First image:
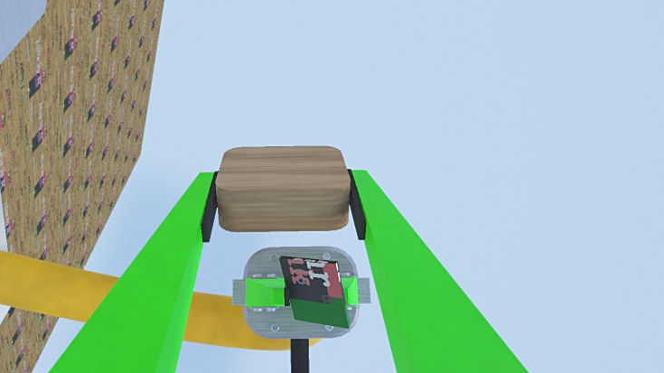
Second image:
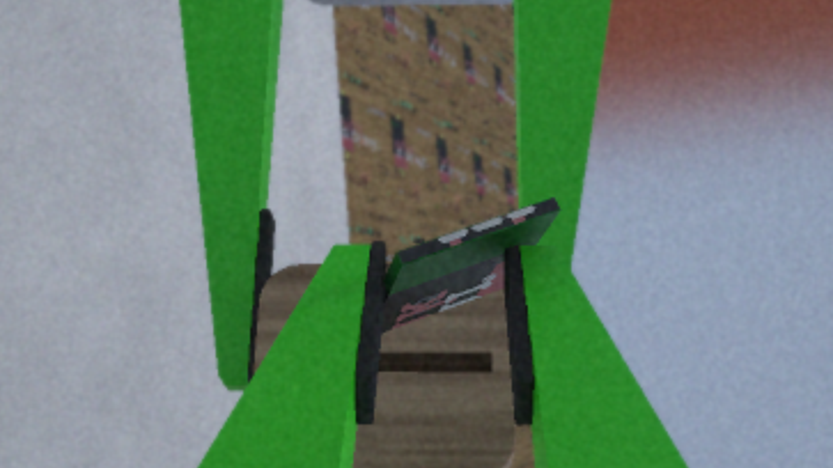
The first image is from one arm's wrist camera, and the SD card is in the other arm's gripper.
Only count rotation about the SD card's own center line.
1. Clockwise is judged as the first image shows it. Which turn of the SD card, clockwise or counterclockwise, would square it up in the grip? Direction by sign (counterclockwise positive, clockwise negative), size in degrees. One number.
+24
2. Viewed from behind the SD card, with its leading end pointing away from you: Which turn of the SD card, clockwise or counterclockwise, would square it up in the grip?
clockwise
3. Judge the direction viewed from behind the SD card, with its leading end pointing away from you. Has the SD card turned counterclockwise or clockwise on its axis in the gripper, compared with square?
counterclockwise
